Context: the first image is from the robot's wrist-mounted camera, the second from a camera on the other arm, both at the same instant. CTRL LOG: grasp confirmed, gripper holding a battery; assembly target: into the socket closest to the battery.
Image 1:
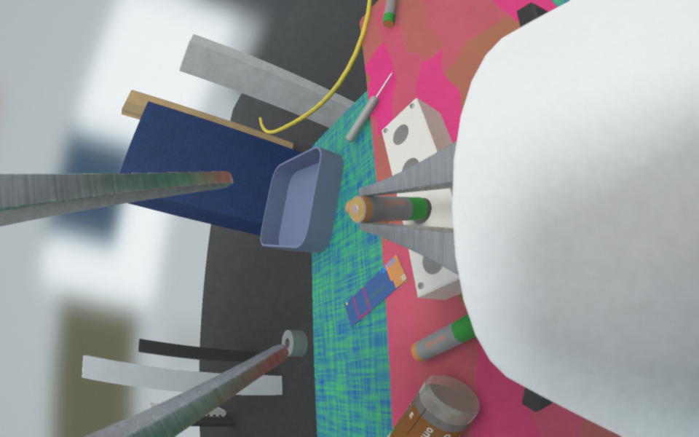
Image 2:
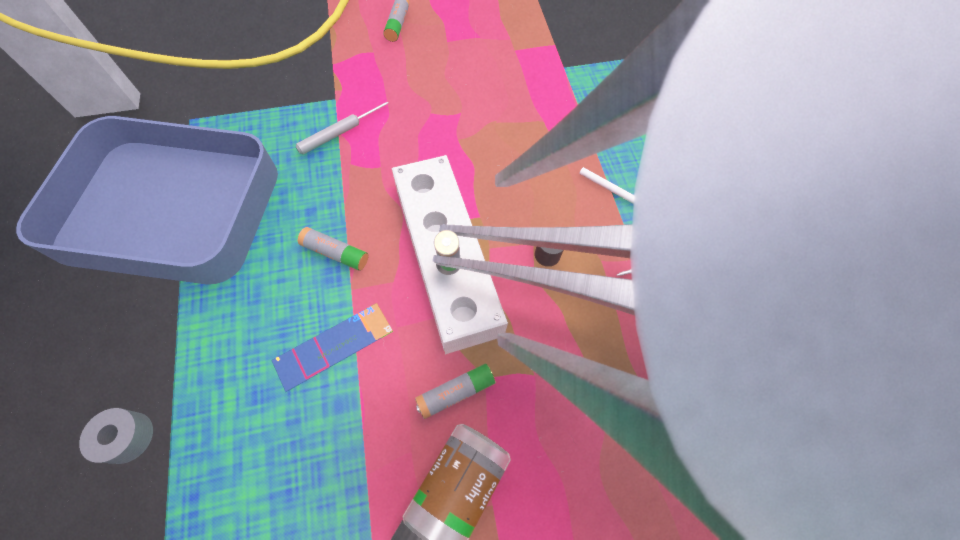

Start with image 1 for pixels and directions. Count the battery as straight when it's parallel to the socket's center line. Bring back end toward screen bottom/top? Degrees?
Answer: Toward screen top, 13°
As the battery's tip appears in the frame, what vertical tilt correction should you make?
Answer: Tip tilted down
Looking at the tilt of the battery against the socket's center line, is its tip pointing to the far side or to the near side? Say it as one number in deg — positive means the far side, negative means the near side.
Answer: 7
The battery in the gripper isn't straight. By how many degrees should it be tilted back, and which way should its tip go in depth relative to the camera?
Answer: 7°, tip toward the camera
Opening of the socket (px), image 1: [421, 210]
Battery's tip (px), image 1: [419, 208]
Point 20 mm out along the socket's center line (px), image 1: [398, 202]
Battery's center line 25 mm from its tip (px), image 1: [390, 208]
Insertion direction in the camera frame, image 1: [0.81, 0.23, 0.54]
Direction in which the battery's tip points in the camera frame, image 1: [0.80, -0.03, 0.59]
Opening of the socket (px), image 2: [448, 263]
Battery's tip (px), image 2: [449, 260]
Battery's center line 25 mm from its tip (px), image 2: [448, 252]
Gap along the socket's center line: 2.7 mm
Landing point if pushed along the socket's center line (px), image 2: [449, 262]
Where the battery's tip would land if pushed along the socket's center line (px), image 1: [422, 209]
